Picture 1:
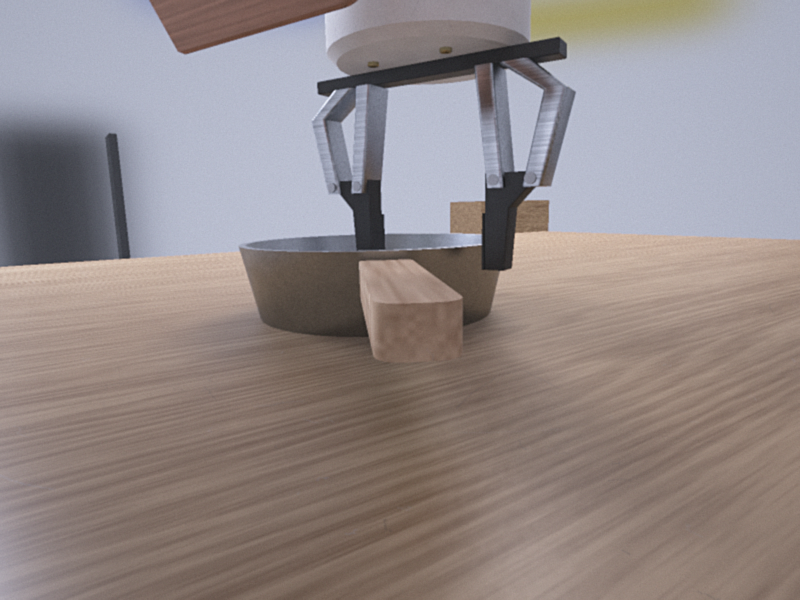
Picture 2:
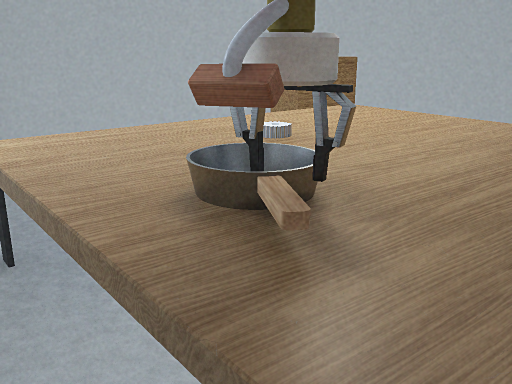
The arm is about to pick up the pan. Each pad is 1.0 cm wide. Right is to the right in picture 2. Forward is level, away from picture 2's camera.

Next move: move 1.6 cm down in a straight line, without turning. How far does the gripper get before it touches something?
All the way
